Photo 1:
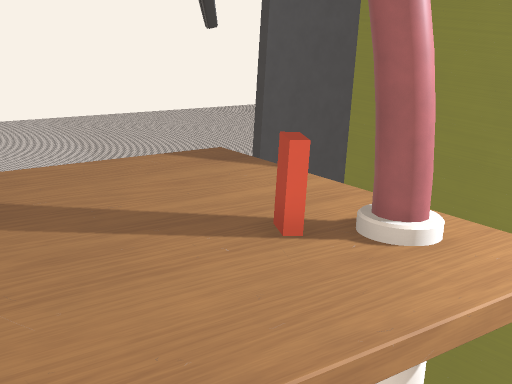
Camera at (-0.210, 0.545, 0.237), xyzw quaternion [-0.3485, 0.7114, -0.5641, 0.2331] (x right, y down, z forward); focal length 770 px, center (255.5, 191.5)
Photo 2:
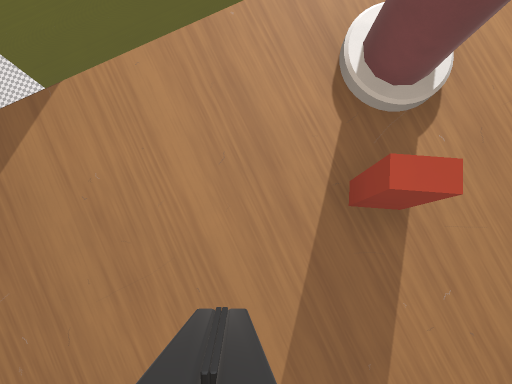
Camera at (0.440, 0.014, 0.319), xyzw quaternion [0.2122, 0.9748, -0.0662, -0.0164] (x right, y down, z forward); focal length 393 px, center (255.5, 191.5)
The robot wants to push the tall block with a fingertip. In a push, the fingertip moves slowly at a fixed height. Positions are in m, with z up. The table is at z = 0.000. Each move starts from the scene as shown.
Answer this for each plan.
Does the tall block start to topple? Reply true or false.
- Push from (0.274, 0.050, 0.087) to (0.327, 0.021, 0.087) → true
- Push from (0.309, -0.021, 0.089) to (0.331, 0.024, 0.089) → true
